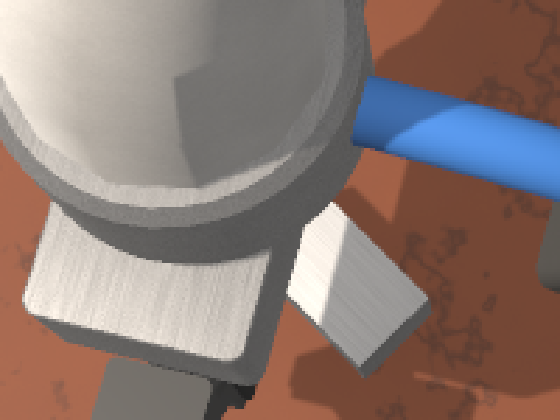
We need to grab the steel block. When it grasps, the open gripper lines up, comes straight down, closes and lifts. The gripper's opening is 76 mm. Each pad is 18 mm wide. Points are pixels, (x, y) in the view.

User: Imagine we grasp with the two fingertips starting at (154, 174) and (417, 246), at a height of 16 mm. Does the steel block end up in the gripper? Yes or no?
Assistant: No
